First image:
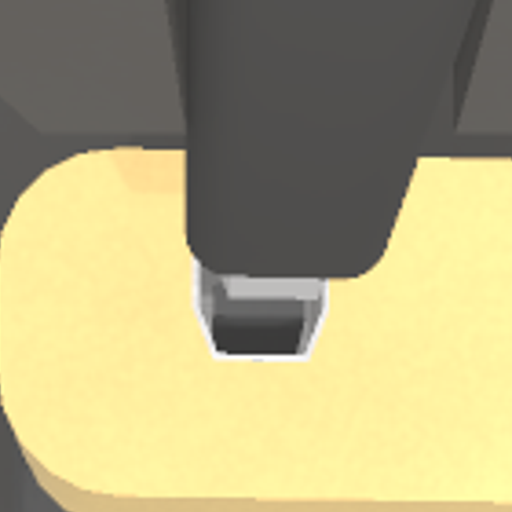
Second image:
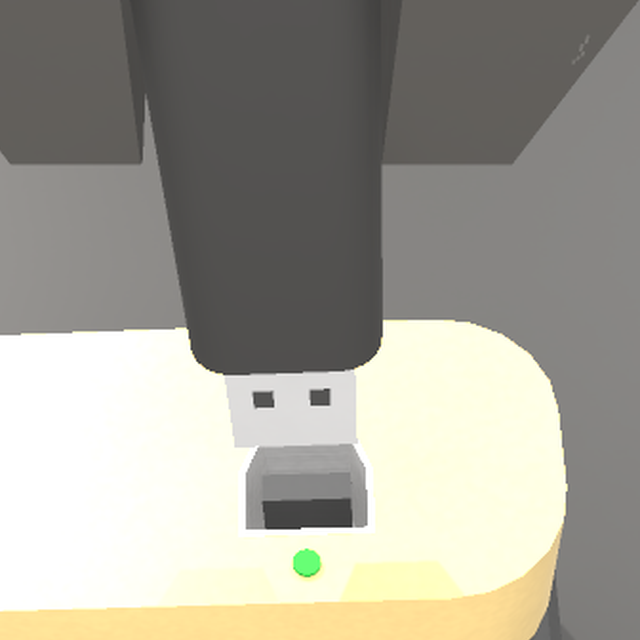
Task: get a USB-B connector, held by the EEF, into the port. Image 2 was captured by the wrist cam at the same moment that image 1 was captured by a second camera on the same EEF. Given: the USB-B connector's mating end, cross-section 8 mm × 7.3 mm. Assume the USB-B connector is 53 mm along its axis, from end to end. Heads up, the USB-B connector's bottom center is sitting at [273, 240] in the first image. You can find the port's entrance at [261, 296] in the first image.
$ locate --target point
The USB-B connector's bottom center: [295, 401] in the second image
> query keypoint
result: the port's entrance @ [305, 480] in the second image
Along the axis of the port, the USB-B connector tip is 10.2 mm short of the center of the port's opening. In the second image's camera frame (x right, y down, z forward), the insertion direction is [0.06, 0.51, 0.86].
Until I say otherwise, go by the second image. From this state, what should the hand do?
It's lined up and straight, so slide it straight in.
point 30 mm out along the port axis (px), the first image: [291, 96]
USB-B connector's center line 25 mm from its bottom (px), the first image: [305, 42]
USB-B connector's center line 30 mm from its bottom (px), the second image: [267, 68]
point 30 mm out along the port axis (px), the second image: [283, 201]
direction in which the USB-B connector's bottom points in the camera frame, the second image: [0.07, 0.51, 0.86]
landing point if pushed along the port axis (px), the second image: [302, 481]
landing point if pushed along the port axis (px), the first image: [264, 295]
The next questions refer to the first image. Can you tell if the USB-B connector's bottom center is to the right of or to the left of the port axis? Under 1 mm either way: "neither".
neither
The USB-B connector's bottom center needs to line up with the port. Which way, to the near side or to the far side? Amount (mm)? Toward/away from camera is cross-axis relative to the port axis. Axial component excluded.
near side, 0.1 mm
